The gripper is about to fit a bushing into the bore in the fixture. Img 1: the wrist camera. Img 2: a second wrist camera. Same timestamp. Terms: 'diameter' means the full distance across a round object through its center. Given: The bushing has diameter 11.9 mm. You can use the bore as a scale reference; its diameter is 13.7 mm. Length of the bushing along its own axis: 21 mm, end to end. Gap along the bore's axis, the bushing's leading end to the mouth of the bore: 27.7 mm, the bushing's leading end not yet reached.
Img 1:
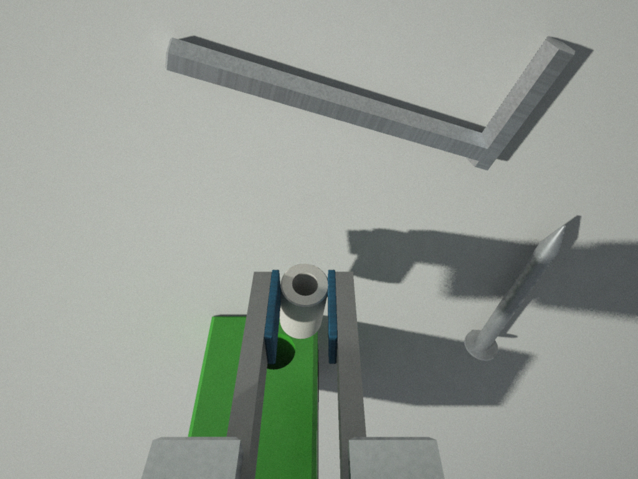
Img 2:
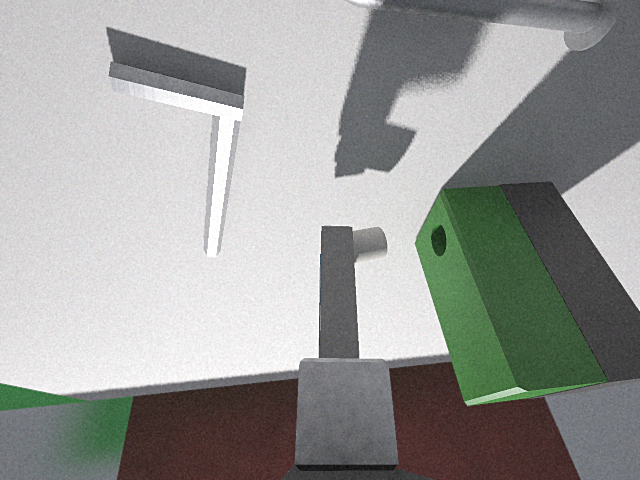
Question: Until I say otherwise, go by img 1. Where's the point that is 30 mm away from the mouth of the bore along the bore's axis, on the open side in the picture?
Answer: [267, 298]

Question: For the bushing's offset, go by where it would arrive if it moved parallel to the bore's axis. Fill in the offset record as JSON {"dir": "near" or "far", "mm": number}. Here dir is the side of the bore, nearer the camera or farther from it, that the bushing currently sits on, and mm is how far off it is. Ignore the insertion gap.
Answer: {"dir": "near", "mm": 6.8}

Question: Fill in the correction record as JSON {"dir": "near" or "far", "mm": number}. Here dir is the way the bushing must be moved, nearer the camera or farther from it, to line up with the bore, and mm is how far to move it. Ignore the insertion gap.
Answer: {"dir": "far", "mm": 6.8}

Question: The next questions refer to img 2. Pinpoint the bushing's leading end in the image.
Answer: [379, 242]

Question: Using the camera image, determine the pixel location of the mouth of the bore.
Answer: [438, 239]

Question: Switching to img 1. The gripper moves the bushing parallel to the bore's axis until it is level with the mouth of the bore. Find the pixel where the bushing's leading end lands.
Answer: [303, 365]

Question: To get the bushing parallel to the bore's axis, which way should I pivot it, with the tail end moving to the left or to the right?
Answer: left

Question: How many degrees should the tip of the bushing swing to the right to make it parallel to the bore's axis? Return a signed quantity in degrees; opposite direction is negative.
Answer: +4

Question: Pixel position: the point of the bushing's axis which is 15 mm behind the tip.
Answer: [303, 295]

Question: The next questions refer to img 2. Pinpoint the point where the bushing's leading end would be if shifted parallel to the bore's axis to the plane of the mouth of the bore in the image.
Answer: [451, 237]

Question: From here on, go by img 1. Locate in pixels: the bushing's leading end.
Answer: [300, 318]

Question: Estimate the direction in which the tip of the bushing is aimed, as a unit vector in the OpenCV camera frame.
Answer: [-0.09, 0.54, 0.83]

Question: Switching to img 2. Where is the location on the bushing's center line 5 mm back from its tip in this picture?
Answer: [367, 244]

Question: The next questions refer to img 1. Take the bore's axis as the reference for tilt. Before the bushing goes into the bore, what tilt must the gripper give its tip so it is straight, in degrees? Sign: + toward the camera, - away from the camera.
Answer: +11°

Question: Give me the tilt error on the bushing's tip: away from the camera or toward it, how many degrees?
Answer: Away from the camera, 11°

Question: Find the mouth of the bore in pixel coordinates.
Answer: [275, 350]
